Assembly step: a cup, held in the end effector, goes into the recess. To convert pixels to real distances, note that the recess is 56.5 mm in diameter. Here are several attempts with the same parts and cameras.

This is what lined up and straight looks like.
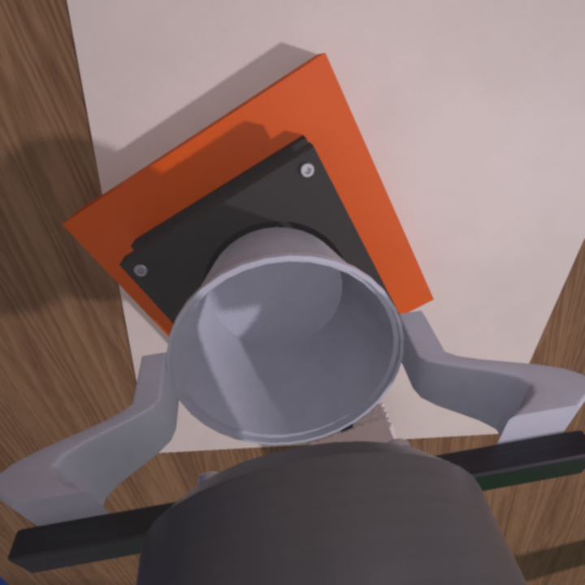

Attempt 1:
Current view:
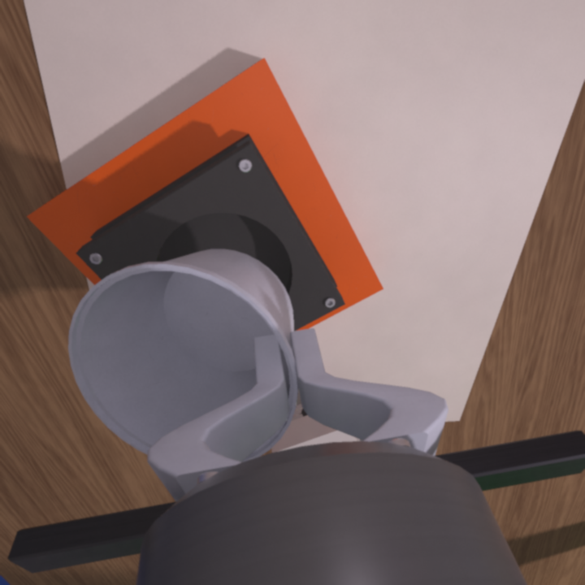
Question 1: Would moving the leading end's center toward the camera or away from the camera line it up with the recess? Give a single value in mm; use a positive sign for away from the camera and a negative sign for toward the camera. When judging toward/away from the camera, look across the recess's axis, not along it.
-6.4

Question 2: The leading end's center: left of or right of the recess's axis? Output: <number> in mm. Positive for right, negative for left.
1.4

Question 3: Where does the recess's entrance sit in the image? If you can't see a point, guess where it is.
[225, 278]

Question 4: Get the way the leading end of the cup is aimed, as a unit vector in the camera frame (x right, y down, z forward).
[0.17, -0.38, 0.91]

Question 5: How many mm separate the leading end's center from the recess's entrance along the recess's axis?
18.1 mm

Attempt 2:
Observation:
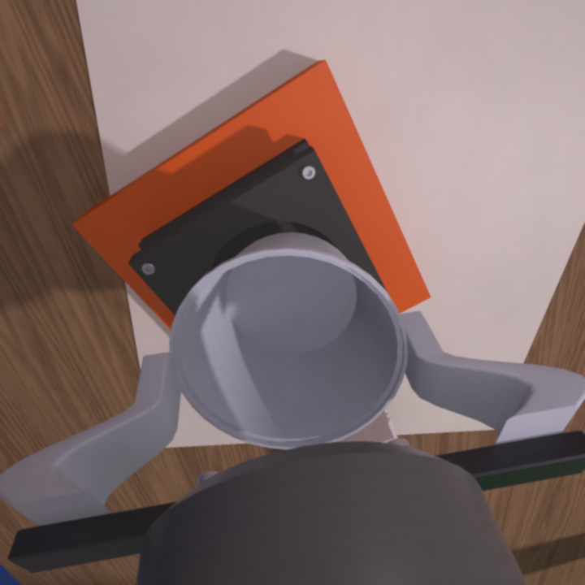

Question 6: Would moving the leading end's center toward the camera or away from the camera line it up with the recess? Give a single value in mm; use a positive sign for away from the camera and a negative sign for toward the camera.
-1.3

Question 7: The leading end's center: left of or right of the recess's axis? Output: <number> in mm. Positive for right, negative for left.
3.9

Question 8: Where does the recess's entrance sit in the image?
[279, 288]

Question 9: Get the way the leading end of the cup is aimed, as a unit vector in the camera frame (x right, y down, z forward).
[0.02, -0.42, 0.91]

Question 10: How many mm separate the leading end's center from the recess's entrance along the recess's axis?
7.0 mm

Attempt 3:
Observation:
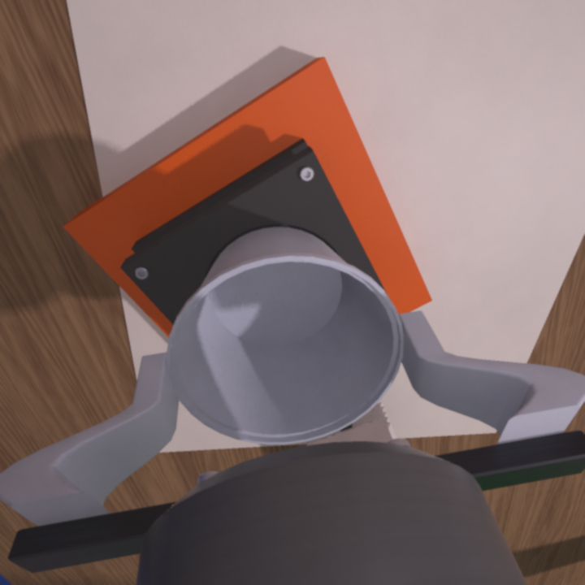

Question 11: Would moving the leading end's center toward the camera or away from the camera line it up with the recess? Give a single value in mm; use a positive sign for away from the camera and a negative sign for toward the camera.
1.5

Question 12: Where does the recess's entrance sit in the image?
[276, 292]

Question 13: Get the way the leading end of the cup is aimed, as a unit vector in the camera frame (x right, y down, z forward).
[-0.11, -0.49, 0.86]

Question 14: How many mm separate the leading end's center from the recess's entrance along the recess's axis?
1.8 mm
